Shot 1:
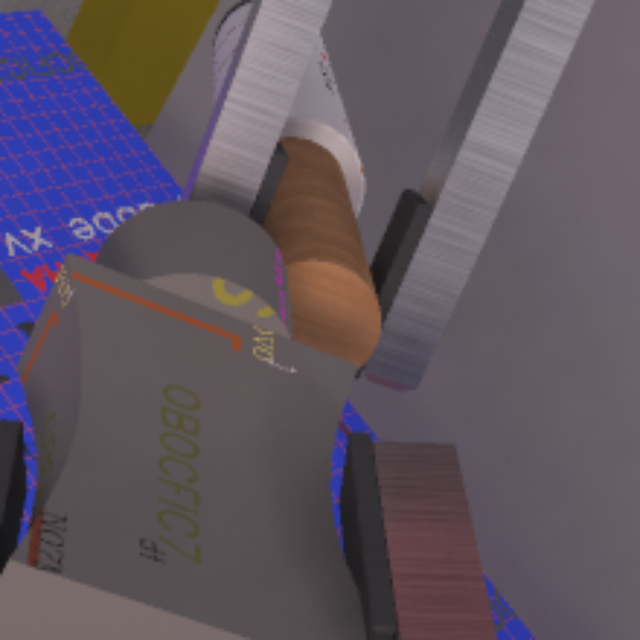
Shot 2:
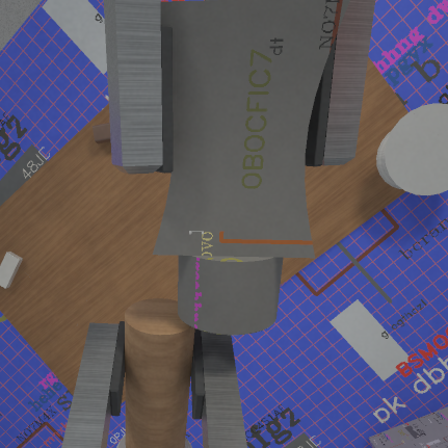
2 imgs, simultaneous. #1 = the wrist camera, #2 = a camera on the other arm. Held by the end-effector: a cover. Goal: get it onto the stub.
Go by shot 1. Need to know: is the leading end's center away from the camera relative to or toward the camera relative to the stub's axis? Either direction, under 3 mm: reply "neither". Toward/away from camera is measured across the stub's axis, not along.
Toward
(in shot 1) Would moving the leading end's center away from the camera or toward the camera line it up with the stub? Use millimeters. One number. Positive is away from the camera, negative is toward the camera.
+7.9
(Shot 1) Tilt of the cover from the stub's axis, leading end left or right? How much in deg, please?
Right, 1°
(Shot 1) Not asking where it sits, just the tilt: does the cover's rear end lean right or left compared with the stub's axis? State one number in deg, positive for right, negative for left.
-1
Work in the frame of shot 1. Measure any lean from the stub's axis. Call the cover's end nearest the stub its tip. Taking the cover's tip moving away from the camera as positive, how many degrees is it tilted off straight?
-7°
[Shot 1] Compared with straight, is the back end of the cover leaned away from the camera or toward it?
Away from the camera
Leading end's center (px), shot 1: [189, 286]
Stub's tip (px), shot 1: [310, 326]
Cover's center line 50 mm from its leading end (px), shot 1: [181, 540]
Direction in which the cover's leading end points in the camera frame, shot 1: [0.03, -0.58, 0.81]
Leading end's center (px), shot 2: [226, 313]
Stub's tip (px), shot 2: [160, 315]
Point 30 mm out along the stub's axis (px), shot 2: [164, 208]
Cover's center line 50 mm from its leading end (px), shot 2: [238, 112]
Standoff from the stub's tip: 1.7 mm
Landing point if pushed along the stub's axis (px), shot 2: [225, 318]
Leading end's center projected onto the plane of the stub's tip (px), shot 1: [189, 281]
